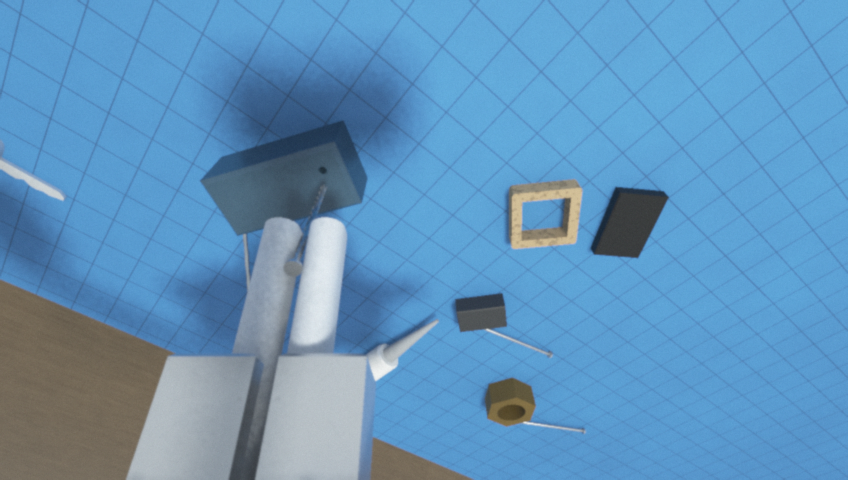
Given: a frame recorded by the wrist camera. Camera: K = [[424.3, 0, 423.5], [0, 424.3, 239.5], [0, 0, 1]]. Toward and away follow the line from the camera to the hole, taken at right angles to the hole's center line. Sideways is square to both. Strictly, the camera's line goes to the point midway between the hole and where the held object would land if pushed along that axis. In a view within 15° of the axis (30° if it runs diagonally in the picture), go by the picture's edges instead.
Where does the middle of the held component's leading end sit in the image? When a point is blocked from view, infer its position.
[324, 184]

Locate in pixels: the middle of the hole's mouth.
[322, 171]

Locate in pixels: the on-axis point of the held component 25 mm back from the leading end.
[315, 209]

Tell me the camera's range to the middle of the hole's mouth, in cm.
19.0 cm

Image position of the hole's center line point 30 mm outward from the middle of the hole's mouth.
[306, 207]

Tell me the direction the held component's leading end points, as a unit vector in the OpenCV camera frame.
[-0.07, -0.47, 0.88]

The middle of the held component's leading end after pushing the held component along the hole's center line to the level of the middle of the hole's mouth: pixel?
[330, 171]

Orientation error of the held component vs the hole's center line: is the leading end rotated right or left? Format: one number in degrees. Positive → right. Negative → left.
0

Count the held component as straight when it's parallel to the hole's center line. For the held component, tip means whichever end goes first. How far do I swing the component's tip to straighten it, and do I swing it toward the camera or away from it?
9°, toward the camera

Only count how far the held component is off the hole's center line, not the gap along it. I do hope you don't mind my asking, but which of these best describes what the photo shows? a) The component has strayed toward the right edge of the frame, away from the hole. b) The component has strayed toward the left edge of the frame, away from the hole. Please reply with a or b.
a

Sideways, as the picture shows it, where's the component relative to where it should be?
Too far right
